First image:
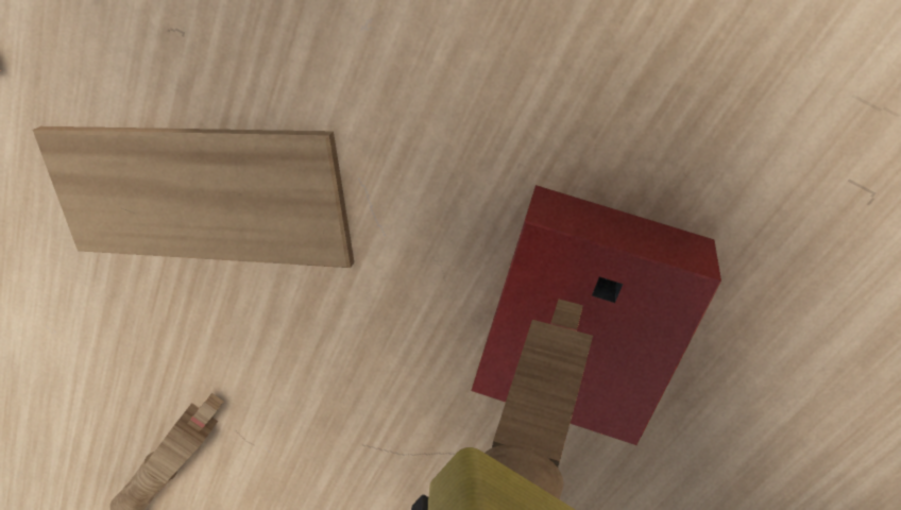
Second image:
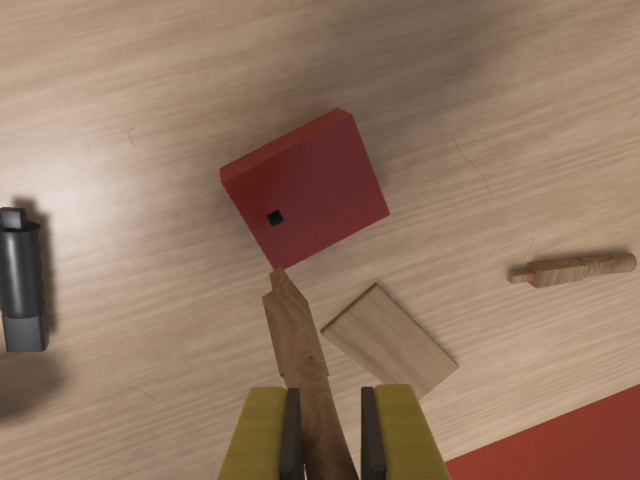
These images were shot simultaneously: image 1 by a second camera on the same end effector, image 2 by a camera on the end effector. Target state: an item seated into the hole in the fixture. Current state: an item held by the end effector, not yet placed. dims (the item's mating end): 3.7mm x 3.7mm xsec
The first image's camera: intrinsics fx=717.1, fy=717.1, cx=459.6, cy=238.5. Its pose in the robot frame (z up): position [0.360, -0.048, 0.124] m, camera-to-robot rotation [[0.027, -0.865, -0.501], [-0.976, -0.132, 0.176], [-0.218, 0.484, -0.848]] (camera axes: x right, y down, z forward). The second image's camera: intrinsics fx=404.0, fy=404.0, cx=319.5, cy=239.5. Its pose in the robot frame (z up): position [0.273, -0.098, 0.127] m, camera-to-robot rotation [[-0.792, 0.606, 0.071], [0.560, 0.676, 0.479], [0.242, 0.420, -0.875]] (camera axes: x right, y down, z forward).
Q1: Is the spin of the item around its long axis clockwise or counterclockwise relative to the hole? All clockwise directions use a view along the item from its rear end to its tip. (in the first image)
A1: Counterclockwise

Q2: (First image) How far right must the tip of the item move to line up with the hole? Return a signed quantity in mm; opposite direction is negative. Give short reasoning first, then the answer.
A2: Tip at (568, 311), hole at (607, 289)
Gap along the axis ≈ 18.2 mm
Pushed straight in, it lands at (577, 252)
Its miss has a component of 33.4 px left
Scale that way ≈ 5.79 px/mm
Offset = 33.4 / 5.79 = 5.8 mm
So: 5.8

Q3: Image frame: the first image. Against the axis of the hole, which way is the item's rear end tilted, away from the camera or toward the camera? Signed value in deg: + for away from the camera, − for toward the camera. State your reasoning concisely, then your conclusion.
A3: Tip at (568, 311)
30 mm back along its center line: (529, 444)
If it were straight, that would be at (545, 457)
The difference has a component of 10.1 px toward the camera
At about 6.18 px/mm, that's 10.1 / 6.18 = 1.6 mm
Its rear end leans asin(1.6 / 30) = 3° that way, so its tip points away from the camera
So: -3

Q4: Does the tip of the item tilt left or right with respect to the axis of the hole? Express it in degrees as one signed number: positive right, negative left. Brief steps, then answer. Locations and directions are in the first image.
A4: Tip at (568, 311)
30 mm back along its center line: (529, 444)
If it were straight, that would be at (545, 457)
The difference has a component of 17.0 px left
At about 8.64 px/mm, that's 17.0 / 8.64 = 2.0 mm
Its rear end leans asin(2.0 / 30) = 4° that way, so its tip points right
So: 4

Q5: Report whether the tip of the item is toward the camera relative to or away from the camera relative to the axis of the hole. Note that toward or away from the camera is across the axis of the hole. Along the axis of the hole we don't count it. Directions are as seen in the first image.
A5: Toward
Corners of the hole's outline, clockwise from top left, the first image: (599, 276), (622, 284), (614, 302), (591, 295)
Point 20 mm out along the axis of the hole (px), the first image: (601, 360)
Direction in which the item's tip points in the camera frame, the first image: [0.28, -0.43, 0.86]
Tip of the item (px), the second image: (278, 274)
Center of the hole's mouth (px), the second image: (275, 218)
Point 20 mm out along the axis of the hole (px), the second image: (286, 247)
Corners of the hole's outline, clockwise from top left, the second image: (265, 215), (278, 209), (284, 220), (272, 227)
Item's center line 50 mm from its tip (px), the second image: (323, 444)
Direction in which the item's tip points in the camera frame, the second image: [-0.24, -0.50, 0.84]
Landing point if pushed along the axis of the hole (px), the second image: (269, 245)

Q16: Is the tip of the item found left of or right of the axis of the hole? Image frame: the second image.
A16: Left
